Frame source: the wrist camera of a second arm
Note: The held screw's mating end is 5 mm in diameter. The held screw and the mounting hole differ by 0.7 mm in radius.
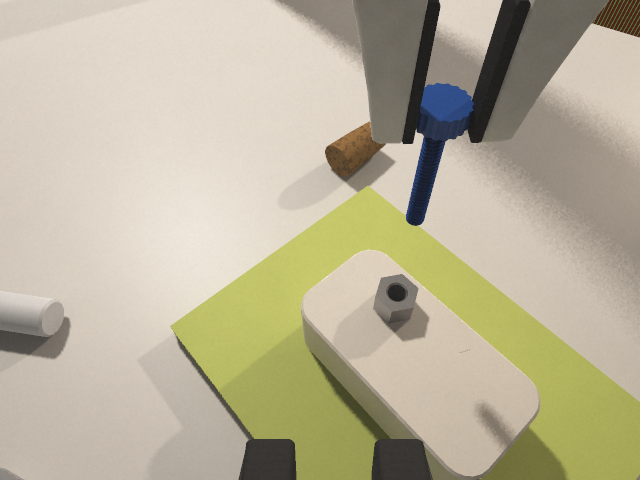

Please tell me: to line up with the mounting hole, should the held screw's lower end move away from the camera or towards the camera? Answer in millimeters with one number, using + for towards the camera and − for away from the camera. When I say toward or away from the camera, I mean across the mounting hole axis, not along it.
0.6

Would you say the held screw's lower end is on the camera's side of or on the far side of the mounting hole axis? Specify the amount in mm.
0.6 mm to the far side

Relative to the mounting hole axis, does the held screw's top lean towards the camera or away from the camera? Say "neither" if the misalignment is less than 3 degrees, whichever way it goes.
neither

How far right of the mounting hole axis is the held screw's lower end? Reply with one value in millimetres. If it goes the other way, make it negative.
-0.2
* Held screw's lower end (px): (414, 219)
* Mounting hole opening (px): (397, 292)
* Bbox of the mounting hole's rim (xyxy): [387, 284, 406, 300]
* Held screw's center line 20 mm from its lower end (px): (427, 167)
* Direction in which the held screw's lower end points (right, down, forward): [0.01, 0.57, 0.82]
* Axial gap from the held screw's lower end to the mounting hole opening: 40.1 mm
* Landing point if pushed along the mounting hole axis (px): (396, 290)
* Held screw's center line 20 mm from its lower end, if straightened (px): (427, 167)
